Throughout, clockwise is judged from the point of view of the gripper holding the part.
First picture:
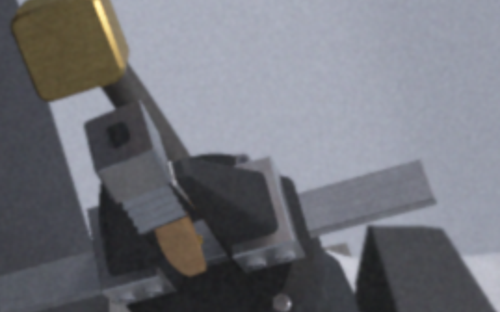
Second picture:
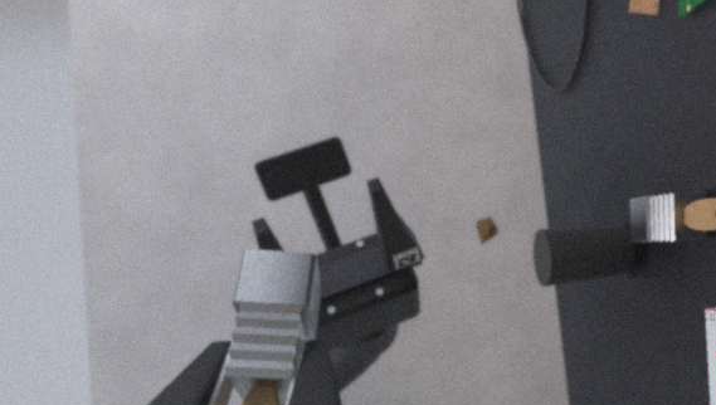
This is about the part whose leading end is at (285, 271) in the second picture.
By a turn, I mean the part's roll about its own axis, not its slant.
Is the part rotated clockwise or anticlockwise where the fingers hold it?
Clockwise

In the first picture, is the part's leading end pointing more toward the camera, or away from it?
Toward

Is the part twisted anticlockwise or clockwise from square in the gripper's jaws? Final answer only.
Clockwise
